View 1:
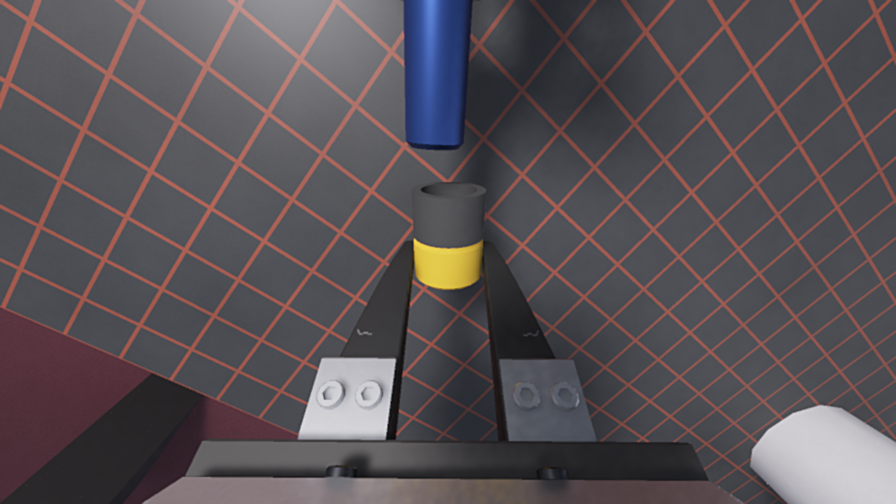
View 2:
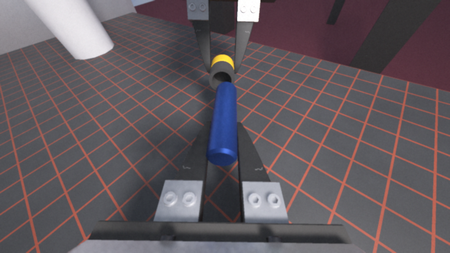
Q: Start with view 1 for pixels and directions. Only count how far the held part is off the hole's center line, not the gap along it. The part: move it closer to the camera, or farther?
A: Closer

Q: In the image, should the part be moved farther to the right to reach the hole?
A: Yes

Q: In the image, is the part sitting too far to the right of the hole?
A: No

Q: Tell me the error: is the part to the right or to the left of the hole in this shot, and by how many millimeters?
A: To the left, 4.2 millimeters

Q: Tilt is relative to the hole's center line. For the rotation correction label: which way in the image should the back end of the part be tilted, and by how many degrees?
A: Left, 2°

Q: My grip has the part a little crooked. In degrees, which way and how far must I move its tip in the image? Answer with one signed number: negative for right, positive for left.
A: -2°

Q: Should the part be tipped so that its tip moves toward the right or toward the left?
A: Its tip should move toward the right.
